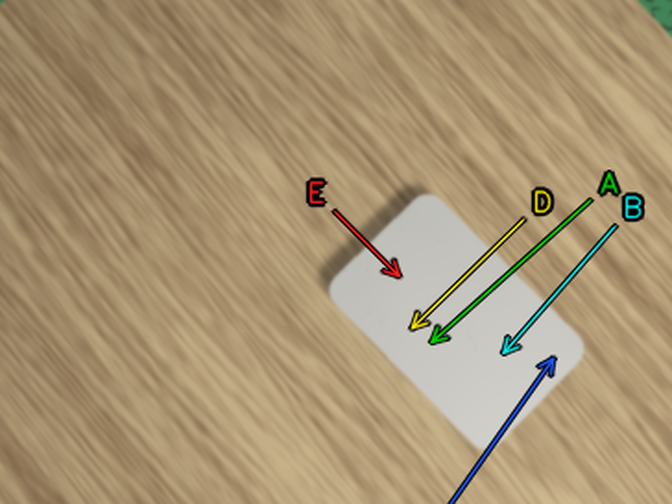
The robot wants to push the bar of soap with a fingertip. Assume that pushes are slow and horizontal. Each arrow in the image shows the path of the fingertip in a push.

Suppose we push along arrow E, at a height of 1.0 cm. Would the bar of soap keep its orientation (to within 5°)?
Yes
